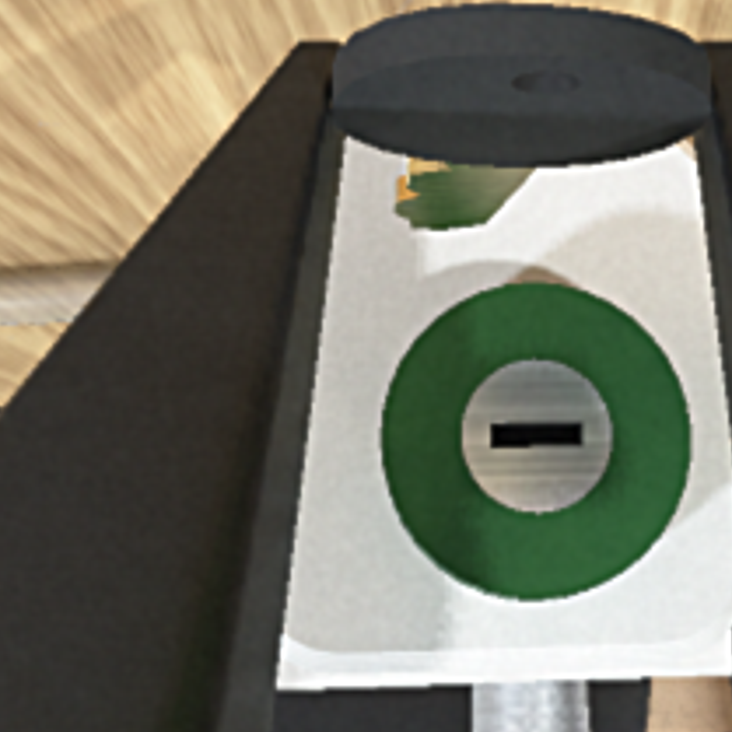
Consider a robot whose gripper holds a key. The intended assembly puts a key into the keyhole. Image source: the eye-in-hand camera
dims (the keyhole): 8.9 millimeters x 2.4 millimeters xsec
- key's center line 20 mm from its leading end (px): [475, 154]
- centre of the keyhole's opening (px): [536, 434]
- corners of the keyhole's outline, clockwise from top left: [490, 423], [582, 421], [583, 446], [490, 448]
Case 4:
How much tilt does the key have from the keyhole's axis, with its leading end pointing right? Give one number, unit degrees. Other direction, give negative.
-10
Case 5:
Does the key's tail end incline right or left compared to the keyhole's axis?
right
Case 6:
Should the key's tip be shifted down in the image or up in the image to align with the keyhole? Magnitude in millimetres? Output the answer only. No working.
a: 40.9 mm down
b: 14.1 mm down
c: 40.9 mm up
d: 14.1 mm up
b
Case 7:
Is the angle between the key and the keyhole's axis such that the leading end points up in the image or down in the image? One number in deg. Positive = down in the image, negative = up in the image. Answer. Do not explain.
-3
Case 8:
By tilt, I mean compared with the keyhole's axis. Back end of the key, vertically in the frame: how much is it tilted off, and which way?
3°, down
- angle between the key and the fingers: 59°
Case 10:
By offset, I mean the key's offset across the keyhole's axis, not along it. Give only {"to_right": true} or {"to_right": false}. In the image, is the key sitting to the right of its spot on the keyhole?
{"to_right": false}
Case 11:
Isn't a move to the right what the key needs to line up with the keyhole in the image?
Yes
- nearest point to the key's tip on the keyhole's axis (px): [558, 390]
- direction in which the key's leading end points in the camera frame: [-0.23, 0.29, 0.93]
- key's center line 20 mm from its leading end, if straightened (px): [426, 139]
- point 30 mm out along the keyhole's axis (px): [562, 381]
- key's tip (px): [427, 218]
